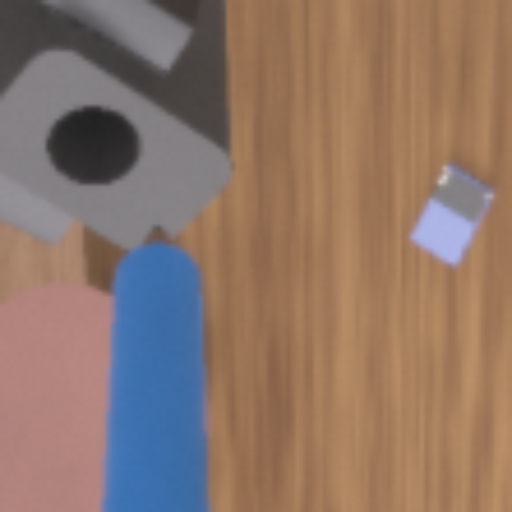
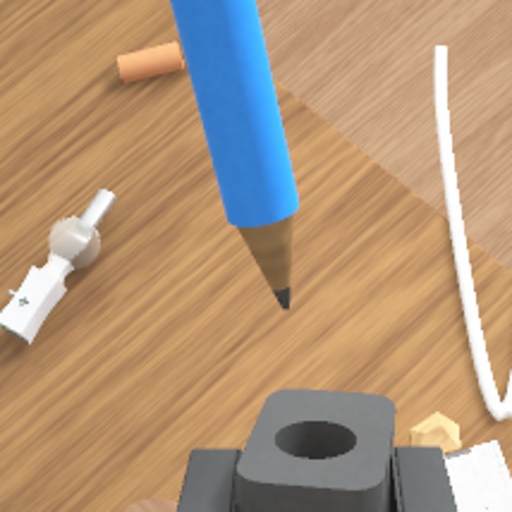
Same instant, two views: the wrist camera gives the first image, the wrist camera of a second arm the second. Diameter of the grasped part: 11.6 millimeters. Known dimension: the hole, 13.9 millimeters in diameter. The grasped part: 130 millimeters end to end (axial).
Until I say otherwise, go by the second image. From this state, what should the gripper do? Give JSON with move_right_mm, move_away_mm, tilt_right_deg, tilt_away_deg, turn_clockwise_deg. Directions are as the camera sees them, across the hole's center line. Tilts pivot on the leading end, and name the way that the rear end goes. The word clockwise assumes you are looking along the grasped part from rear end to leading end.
{"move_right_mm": 5.0, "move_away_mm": -8.1, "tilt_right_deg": 12, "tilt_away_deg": 7, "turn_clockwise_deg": 0}
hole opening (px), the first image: (93, 146)
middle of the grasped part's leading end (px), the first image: (158, 229)
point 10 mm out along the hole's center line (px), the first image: (92, 187)
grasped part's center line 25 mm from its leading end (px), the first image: (157, 309)
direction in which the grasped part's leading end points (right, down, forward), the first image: [0.02, -0.57, 0.82]
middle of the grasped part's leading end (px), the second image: (286, 308)
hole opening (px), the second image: (315, 439)
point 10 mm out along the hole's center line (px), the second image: (316, 384)
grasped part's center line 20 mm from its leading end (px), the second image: (259, 194)
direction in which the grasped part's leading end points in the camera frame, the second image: [0.21, 0.82, 0.54]
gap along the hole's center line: 20 mm
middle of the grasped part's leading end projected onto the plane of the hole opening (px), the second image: (286, 417)
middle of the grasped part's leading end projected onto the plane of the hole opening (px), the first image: (158, 143)
